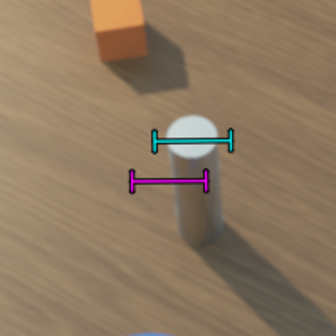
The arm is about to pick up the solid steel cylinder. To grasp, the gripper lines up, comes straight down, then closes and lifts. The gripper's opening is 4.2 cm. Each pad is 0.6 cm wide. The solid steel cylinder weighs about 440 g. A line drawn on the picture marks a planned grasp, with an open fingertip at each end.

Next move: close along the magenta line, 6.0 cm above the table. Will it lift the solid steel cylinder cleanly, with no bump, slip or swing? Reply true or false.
false
